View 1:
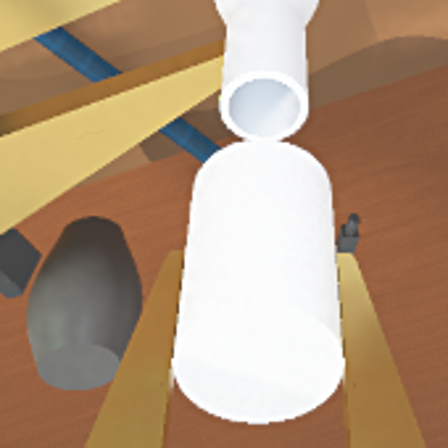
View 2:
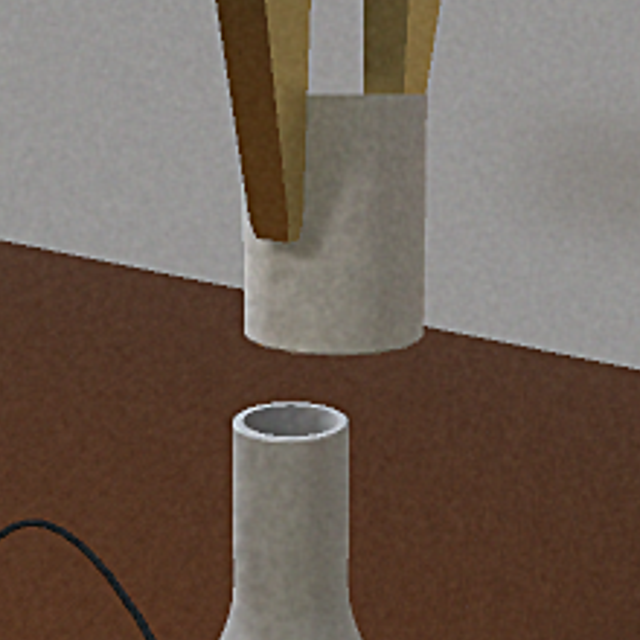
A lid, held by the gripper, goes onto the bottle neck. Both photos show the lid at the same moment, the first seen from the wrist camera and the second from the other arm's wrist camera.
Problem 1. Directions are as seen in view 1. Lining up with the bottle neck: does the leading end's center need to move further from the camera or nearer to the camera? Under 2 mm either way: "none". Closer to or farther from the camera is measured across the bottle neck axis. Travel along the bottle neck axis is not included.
nearer

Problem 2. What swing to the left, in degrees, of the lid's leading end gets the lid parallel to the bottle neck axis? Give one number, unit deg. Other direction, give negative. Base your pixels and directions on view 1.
0

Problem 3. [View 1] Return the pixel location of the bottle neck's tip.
[264, 107]

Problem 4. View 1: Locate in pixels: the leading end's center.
[262, 192]

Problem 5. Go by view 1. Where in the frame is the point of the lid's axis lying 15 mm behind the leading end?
[259, 299]

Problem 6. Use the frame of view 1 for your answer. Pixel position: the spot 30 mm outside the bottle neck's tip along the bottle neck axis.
[259, 312]

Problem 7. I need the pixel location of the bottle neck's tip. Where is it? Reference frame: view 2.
[290, 420]

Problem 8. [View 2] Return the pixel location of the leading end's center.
[333, 333]

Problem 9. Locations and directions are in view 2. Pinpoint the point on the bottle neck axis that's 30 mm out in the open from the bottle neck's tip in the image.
[290, 115]

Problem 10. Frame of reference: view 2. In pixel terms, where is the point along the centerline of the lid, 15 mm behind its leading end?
[334, 175]

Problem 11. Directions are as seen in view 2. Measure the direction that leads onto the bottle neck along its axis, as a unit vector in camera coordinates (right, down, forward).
[0.00, 0.99, 0.13]

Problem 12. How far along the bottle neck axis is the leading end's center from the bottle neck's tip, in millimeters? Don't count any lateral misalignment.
9.5 mm

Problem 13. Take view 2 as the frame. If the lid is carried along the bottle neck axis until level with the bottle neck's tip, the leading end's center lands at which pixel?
[333, 429]

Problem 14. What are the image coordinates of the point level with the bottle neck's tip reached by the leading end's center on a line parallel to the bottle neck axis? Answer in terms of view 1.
[263, 137]
